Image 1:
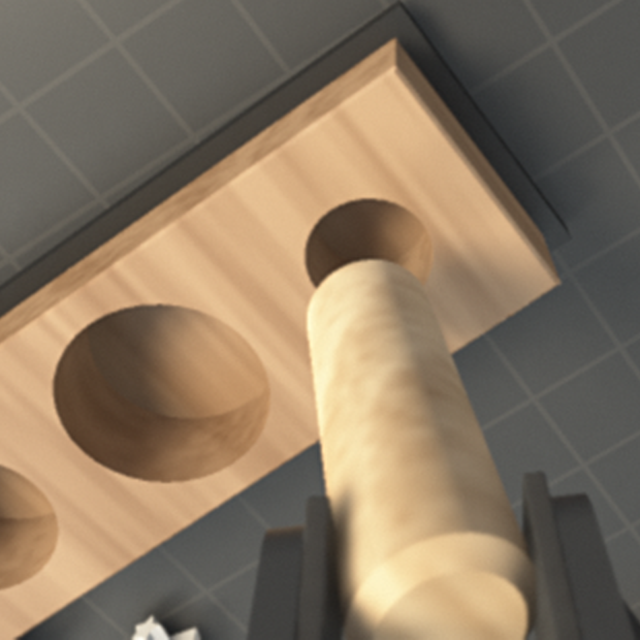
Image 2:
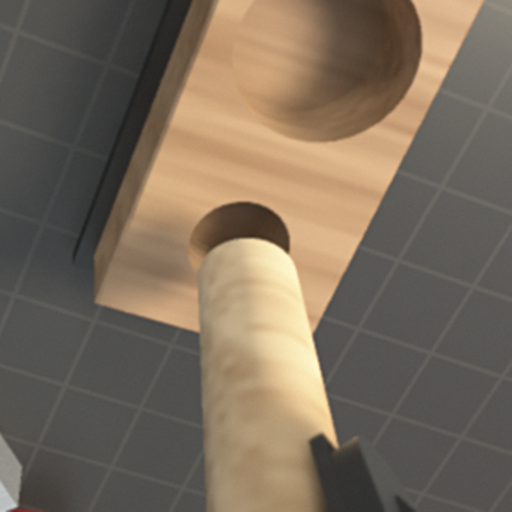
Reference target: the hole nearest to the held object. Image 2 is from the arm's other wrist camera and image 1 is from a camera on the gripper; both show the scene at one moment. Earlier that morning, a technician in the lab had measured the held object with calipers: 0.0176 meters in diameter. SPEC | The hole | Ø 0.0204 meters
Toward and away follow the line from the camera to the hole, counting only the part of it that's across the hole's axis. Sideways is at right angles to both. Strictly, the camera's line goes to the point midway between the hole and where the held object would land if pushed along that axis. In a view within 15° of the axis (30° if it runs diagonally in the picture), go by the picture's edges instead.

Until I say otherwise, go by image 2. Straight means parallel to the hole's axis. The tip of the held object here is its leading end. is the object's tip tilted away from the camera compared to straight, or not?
no

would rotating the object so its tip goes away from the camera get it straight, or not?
yes

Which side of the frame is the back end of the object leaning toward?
Left

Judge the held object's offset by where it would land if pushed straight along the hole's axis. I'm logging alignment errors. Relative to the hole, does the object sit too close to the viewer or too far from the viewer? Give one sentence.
It sits too close to the viewer.
